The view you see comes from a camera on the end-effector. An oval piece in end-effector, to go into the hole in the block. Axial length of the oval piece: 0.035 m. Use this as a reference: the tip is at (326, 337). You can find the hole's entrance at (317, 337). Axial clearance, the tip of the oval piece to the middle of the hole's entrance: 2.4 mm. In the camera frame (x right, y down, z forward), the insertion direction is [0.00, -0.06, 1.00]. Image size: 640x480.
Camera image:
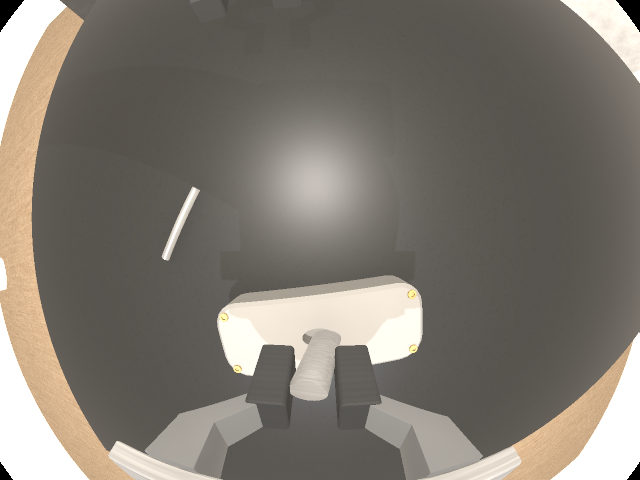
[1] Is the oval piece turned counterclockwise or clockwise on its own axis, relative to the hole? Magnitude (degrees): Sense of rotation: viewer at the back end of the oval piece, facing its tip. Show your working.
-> Across its tip, its midline runs from (313, 336) to (341, 338)
Matched to the hole, that would run from (313, 337) to (340, 336)
So it's rolled about 8° clockwise
=> Clockwise, 8°
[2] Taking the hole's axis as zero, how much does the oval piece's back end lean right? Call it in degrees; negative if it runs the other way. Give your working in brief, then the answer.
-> Tip at (326, 337)
30 mm back along its center line: (311, 381)
If it were straight, that would be at (329, 378)
The difference has a component of 18.2 px left
At about 3.33 px/mm, that's 18.2 / 3.33 = 5.5 mm
Its back end leans asin(5.5 / 30) = 11° that way, so its tip points right
=> -11
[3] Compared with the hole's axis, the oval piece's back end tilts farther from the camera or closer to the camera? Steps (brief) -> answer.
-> If it were straight, the oval piece would be seen about 25° from end-on
It's seen about 29° from end-on
Its back end leans 29 - 25 = 4° farther from the camera, so its tip points closer to the camera
=> Farther
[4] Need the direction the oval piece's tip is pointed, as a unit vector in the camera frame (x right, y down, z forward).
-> [0.18, -0.11, 0.98]
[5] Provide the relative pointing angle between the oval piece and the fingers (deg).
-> 14°
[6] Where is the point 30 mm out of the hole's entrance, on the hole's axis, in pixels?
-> (317, 376)
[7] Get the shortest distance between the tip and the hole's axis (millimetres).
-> 3.9 mm
